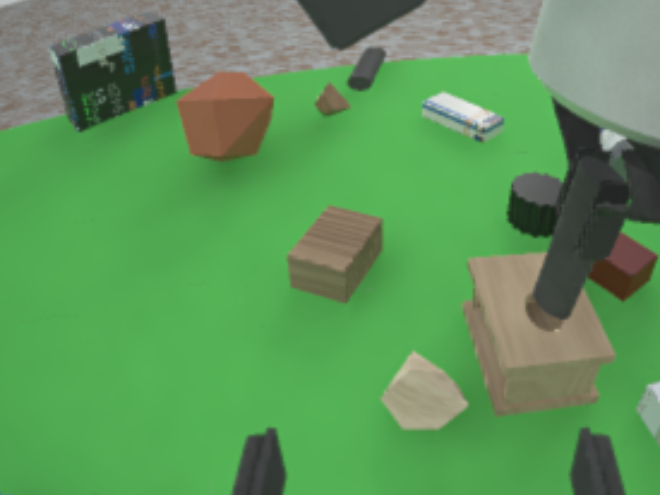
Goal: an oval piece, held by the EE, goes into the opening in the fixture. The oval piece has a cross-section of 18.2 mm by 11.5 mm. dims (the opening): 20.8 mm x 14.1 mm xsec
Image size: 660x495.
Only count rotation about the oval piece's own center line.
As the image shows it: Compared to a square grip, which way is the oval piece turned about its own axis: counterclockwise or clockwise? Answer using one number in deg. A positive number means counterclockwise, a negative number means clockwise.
+27
